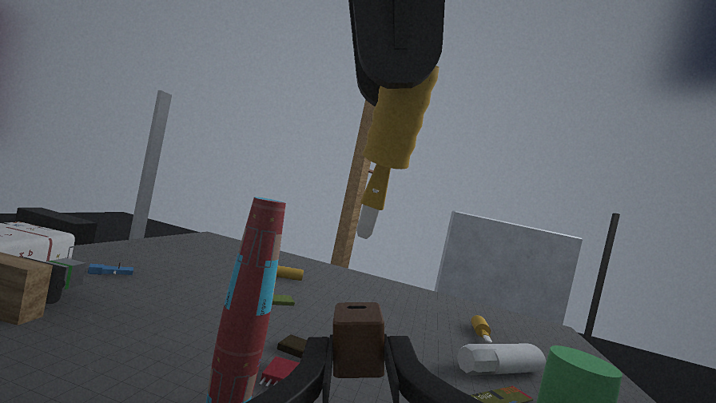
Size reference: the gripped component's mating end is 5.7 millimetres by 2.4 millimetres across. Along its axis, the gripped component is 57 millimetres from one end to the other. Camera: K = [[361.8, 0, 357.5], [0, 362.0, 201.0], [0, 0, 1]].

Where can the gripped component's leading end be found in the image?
(362, 236)

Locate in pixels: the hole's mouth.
(356, 307)

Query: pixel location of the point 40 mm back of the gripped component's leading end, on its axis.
(396, 122)

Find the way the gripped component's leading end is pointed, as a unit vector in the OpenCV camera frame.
[-0.24, 0.86, 0.45]

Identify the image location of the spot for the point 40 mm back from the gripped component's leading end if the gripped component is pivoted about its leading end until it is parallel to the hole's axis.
(362, 116)

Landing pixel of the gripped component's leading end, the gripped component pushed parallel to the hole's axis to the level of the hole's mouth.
(362, 304)

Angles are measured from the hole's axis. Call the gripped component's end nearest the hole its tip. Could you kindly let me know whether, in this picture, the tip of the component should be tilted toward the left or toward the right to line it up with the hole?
The tip should be tilted toward the right.

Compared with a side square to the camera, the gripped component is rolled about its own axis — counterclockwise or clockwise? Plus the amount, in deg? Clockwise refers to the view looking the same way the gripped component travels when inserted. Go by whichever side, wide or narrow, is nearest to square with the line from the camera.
Hard to tell from this view: probably between 11° clockwise and 17° counterclockwise. I'd look again from closer, or from another side.

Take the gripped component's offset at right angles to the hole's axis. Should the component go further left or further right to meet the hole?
left

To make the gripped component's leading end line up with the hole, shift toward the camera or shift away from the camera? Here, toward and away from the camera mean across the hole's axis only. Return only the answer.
toward

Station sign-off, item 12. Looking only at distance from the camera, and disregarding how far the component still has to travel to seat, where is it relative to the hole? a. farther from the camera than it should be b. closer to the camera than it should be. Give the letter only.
a

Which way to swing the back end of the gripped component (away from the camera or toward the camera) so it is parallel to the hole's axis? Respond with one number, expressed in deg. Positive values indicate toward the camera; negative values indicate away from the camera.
-27

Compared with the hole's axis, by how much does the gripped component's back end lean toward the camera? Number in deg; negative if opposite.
27

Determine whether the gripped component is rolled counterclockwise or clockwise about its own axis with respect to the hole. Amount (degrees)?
Hard to tell from this view: probably between 25° clockwise and 3° counterclockwise. I'd look again from closer, or from another side.

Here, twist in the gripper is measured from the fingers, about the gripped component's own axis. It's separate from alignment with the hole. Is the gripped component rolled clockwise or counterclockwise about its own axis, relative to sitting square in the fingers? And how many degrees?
Unclear from this view: somewhere between 13° clockwise and 15° counterclockwise. A closer look or another angle would help.
